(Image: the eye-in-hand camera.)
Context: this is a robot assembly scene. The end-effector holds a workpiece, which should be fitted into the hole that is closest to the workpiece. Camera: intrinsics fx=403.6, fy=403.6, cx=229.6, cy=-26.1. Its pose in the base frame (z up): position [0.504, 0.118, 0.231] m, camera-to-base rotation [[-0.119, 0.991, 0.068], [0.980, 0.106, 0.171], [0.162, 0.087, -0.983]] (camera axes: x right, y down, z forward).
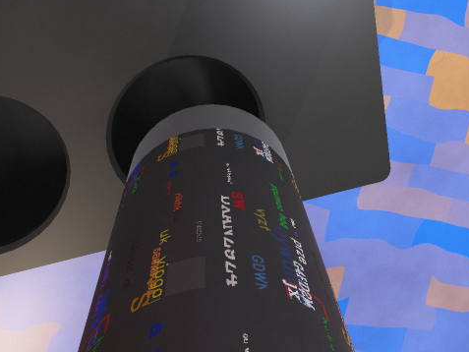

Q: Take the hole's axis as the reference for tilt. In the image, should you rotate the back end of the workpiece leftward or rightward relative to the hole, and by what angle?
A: Rightward, 6°

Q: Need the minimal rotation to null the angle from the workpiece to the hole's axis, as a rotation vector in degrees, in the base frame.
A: [-5, -4, 0]

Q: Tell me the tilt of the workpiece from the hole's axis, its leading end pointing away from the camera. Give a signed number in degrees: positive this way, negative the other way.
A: -3

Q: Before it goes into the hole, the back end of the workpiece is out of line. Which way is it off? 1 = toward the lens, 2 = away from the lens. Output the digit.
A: 2

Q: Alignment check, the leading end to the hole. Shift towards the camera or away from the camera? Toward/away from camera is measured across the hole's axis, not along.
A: Towards

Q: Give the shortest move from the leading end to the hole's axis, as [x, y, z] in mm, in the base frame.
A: [-10.4, -9.2, 0.0]

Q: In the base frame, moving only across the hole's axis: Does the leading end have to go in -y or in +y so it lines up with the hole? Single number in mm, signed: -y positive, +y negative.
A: 9.2

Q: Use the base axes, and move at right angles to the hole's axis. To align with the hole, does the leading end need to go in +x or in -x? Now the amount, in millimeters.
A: -x, 10.4 mm
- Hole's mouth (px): [188, 132]
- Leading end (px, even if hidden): [209, 176]
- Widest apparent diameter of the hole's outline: 154 px
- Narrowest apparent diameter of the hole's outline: 141 px
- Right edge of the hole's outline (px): [260, 117]
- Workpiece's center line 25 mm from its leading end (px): [211, 221]
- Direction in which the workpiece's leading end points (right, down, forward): [-0.07, -0.15, 0.99]
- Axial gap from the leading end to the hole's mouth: 16.4 mm
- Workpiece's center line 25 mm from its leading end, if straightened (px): [217, 217]
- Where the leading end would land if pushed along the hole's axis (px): [205, 155]
